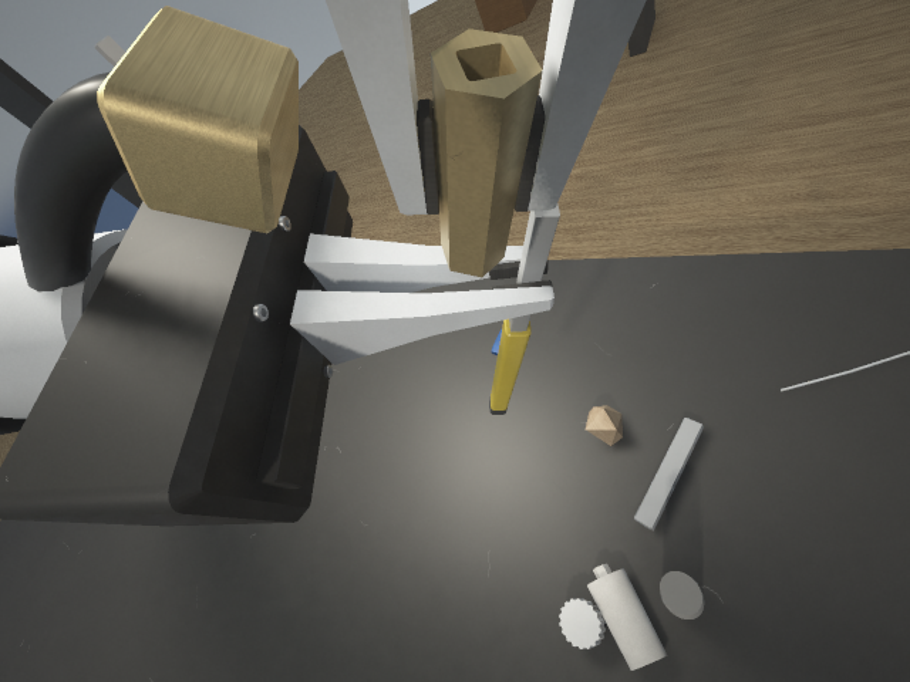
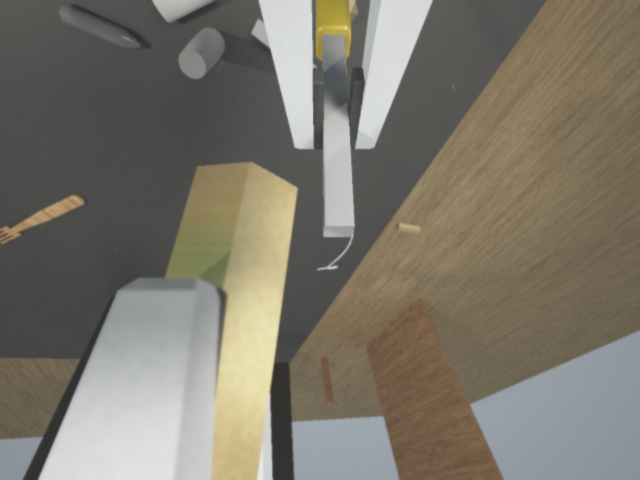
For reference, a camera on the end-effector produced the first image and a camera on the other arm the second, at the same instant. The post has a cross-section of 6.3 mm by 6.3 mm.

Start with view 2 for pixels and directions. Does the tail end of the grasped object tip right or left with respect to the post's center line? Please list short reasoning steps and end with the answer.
Leading end at (249, 188)
10 mm back along its center line: (235, 253)
If it were straight, that would be at (242, 253)
The difference has a component of 7.0 px left
At about 7.54 px/mm, that's 7.0 / 7.54 = 0.9 mm
Its tail end leans asin(0.9 / 10) = 5° that way, so its leading end points right
So: Left
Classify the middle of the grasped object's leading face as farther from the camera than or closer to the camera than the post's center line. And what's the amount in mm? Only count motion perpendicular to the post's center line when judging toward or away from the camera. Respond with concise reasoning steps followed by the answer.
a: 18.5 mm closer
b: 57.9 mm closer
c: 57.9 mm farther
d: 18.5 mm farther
View 2: leading end at (249, 188), post at (338, 231)
View 1: leading end at (472, 251), post at (546, 207)
Let g be the gap along the axis, d the offset away from view 2's camera, and s the offset to the right in view 2
s ≈ -15.8 mm
In view 2 it looks -6.7 mm out along the axis: 0.93 g + 0.36 d + 0.05 s = -6.7
In view 1 it looks -14.3 mm across the axis (right is positive): 0.97 d - 0.23 s = -14.3
Solving: g = 0.8 mm, d = -18.5 mm
So: a
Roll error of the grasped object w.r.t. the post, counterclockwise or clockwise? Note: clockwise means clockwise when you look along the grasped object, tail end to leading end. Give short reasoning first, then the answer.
Across its leading end, its midline runs from (208, 190) to (294, 186)
Matched to the post, that would run from (201, 184) to (297, 192)
So it's rolled about 15° counterclockwise
So: Counterclockwise
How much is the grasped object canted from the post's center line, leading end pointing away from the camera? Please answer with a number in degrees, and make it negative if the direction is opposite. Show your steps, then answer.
Leading end at (249, 188)
10 mm back along its center line: (235, 253)
If it were straight, that would be at (242, 253)
The difference has a component of 0.7 px farther from the camera
At about 2.65 px/mm, that's 0.7 / 2.65 = 0.3 mm
Its tail end leans asin(0.3 / 10) = 2° that way, so its leading end points closer to the camera
So: -2
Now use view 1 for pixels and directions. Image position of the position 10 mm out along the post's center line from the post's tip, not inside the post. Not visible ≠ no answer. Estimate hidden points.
(554, 174)
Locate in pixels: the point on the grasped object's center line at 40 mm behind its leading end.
(484, 81)
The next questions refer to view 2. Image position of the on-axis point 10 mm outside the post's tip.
(339, 277)
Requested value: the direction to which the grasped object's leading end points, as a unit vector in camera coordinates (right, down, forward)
[0.09, -0.94, 0.34]
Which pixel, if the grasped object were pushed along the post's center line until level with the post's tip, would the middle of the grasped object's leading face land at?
(249, 183)
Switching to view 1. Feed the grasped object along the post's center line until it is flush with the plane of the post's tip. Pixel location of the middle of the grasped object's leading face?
(472, 254)
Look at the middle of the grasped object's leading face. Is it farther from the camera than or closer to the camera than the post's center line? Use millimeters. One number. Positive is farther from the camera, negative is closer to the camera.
-18.1
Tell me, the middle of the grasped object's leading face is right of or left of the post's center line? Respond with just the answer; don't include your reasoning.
Left
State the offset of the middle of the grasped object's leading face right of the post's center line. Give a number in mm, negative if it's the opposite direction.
-16.3
